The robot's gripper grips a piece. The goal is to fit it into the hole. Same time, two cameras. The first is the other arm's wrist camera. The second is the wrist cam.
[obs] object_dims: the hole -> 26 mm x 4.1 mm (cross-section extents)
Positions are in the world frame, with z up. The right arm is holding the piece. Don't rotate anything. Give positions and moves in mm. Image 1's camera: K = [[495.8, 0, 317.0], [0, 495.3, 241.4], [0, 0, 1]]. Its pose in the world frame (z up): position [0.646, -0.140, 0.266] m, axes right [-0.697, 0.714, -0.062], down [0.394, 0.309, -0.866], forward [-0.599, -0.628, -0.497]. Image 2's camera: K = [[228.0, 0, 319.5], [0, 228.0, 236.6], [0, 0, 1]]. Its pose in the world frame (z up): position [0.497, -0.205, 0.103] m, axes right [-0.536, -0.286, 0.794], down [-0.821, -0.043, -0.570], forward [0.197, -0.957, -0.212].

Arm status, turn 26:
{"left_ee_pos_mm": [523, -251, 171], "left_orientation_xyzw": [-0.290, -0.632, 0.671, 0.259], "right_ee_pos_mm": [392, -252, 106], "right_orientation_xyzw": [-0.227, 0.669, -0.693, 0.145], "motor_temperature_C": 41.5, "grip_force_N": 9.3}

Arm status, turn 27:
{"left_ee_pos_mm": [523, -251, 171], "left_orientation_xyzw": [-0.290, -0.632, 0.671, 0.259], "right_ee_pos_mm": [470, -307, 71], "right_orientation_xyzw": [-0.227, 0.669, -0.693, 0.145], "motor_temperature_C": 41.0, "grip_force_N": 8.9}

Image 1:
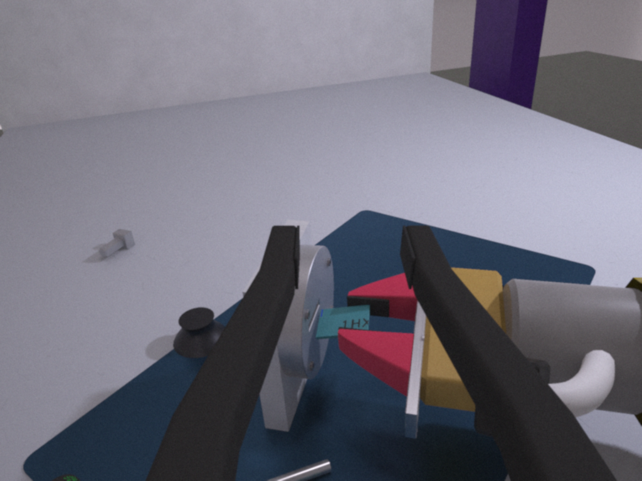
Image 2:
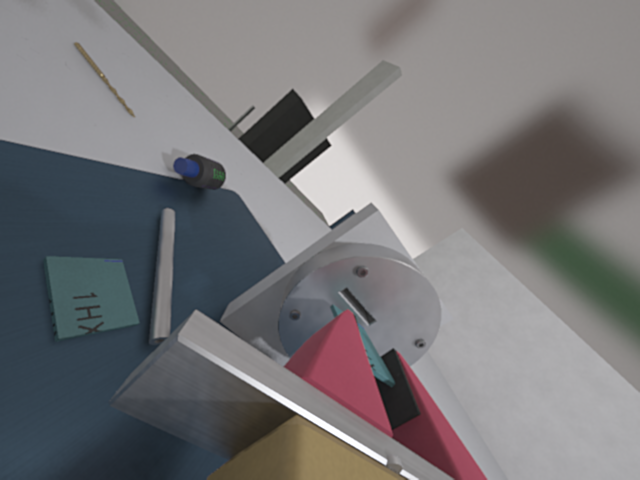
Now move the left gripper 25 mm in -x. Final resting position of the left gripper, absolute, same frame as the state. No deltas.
[498, -251, 171]
